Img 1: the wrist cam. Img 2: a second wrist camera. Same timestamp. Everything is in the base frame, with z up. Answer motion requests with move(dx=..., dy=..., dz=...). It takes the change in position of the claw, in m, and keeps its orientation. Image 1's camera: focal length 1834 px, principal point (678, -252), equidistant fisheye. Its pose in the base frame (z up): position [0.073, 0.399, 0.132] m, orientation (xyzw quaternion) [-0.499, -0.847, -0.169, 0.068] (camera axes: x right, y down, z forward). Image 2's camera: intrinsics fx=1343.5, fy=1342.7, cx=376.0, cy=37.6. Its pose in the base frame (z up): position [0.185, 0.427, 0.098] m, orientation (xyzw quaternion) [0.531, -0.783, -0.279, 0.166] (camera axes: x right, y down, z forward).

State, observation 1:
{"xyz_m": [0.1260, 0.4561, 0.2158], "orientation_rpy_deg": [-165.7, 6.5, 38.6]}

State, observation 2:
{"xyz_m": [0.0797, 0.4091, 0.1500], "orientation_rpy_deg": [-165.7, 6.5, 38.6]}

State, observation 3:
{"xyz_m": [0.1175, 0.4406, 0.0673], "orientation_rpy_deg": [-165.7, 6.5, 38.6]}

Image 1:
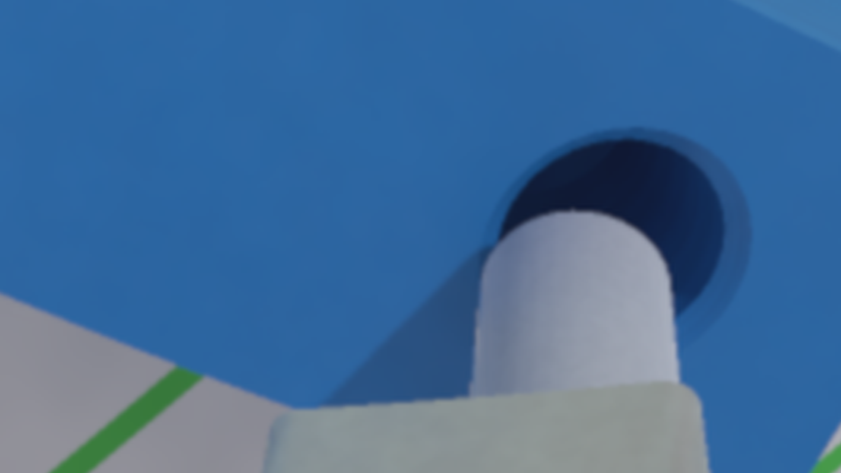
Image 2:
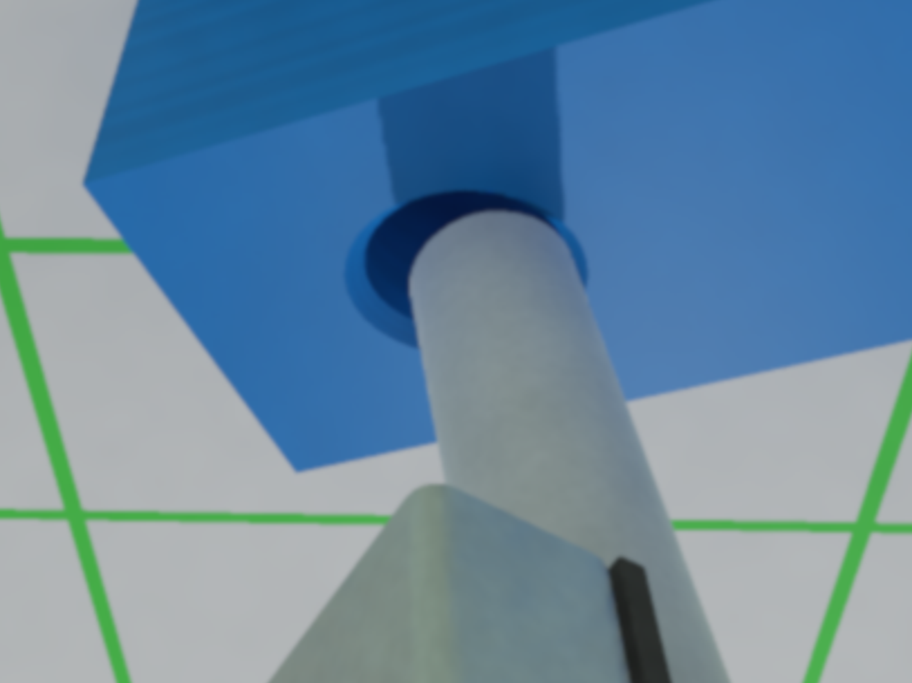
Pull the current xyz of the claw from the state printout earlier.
[0.1175, 0.4406, 0.0673]
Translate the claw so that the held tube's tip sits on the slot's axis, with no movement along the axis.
move(dx=-0.0023, dy=0.0027, dz=0.0000)
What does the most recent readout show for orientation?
[-165.7, 6.5, 38.6]
